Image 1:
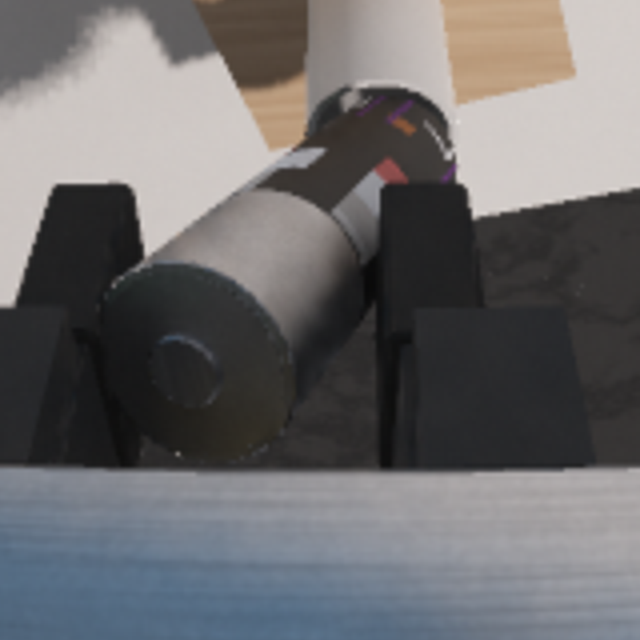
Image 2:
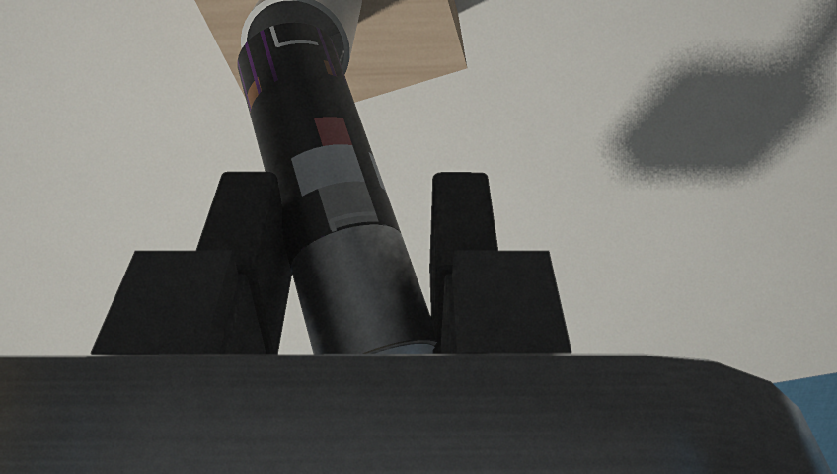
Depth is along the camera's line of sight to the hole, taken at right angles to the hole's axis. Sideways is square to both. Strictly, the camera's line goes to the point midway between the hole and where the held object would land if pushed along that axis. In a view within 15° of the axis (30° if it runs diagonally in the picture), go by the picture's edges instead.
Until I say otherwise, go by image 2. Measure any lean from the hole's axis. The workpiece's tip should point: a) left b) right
b
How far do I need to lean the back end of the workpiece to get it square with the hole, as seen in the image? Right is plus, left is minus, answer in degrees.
-28.5°
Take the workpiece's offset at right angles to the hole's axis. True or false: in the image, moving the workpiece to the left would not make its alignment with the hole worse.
False
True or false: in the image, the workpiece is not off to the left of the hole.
False
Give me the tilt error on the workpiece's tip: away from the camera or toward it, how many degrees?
Toward the camera, 16.2°
